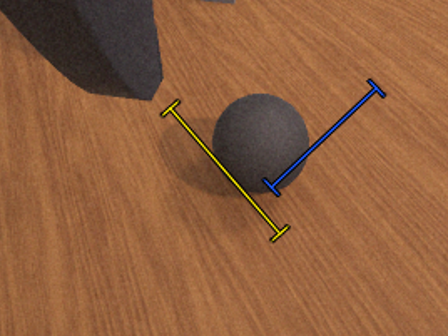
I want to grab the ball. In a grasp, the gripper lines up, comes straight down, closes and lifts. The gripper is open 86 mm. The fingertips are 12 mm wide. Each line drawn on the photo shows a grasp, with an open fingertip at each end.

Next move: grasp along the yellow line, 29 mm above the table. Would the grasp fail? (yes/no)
yes
